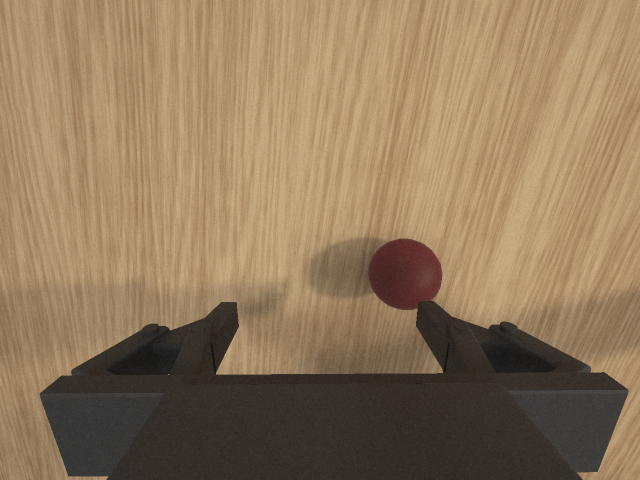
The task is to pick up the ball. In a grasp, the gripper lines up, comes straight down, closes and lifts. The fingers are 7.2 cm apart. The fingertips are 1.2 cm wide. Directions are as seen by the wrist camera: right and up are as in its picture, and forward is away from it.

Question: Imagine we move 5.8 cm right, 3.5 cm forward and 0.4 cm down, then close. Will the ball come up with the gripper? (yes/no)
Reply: no

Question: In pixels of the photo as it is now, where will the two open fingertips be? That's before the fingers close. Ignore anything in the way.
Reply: [367, 303] and [501, 302]

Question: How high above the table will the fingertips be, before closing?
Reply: 1.7 cm

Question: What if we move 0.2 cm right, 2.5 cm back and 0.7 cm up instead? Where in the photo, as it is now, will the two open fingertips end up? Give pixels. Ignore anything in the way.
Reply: [219, 315] and [452, 314]
